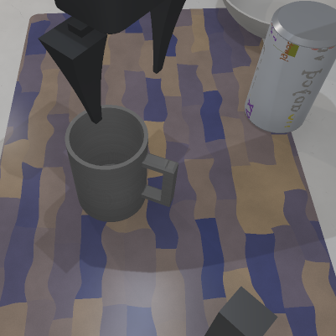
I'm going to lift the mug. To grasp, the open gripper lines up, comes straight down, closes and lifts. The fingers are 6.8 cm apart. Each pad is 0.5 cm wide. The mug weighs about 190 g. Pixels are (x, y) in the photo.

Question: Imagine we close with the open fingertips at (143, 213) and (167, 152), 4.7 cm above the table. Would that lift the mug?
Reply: Yes.
